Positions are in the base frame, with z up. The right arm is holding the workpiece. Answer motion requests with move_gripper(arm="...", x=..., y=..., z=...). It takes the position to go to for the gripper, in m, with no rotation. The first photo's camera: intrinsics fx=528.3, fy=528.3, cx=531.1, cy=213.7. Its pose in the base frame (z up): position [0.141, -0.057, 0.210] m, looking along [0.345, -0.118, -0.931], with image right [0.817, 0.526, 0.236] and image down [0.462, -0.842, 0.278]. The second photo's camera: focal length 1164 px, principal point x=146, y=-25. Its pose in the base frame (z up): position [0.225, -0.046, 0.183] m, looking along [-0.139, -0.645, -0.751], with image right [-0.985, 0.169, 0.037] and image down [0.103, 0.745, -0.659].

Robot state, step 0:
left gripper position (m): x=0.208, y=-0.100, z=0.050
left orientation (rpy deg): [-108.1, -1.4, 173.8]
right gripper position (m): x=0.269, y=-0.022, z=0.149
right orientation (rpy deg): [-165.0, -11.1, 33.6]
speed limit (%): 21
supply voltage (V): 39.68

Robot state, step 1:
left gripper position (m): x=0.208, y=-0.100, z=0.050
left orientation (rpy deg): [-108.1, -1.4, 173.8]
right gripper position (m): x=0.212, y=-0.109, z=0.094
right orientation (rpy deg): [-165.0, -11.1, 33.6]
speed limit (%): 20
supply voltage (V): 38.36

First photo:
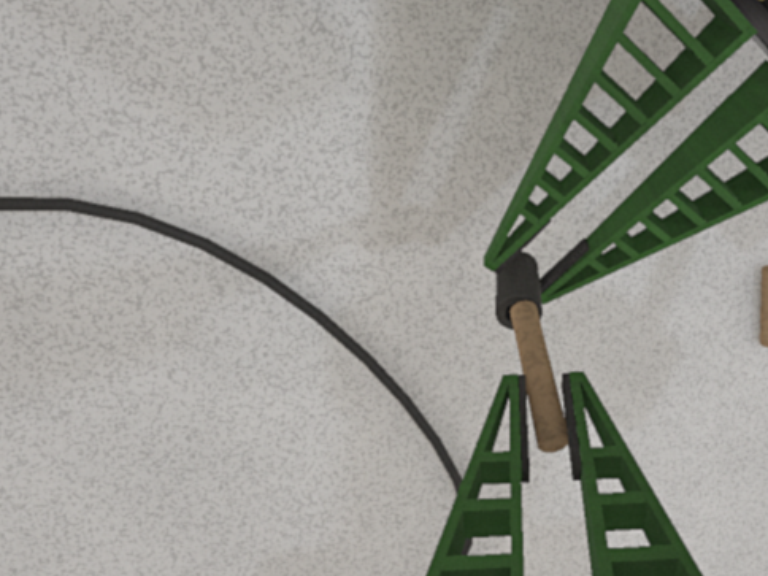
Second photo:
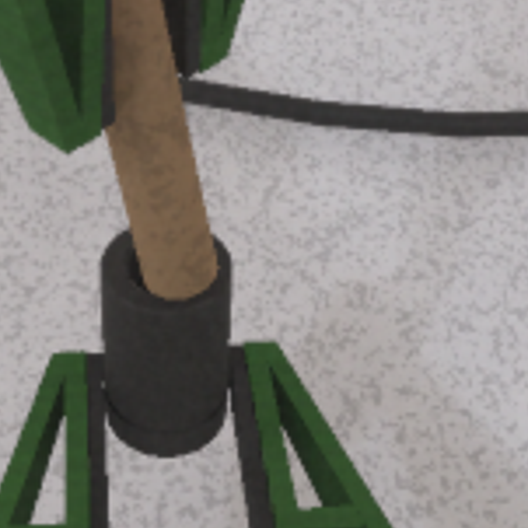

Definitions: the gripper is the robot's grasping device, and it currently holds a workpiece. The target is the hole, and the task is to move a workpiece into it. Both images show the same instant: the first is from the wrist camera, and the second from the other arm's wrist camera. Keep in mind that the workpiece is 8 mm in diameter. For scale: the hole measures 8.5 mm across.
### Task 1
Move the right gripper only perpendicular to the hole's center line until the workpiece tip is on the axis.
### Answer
move_gripper(arm="right", x=0.213, y=-0.112, z=0.093)
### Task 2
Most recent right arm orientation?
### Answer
[-165.0, -11.1, 33.6]
